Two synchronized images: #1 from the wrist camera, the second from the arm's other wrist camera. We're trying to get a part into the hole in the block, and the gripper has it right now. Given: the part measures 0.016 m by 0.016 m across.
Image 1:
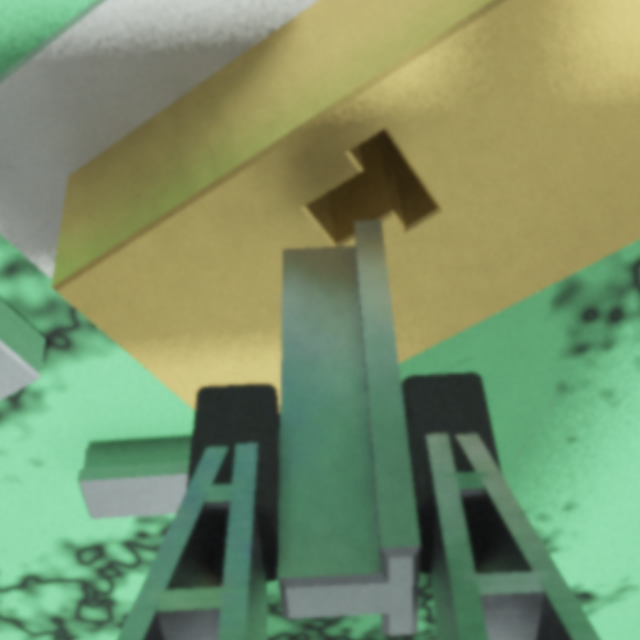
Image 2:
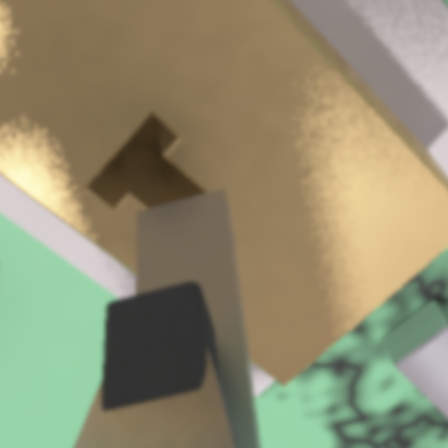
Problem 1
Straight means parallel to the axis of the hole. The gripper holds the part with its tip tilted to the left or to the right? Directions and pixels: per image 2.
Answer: The tip is tilted to the right.

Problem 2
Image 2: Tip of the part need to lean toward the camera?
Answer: No

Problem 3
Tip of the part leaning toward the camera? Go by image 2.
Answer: Yes

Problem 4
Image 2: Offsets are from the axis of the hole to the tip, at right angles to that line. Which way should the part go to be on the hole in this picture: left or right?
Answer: left

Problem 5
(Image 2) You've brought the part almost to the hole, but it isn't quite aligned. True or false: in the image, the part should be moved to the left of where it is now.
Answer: True

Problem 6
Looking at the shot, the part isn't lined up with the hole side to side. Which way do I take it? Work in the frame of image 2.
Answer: Left

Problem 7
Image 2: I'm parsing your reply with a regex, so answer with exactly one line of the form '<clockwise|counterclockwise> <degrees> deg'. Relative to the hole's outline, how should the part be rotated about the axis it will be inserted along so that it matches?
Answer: counterclockwise 31 deg

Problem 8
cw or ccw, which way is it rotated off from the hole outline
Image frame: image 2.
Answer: cw

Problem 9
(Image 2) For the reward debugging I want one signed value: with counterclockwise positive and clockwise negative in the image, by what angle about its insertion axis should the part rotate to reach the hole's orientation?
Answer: 31°

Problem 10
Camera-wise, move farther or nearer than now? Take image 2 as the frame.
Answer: Nearer
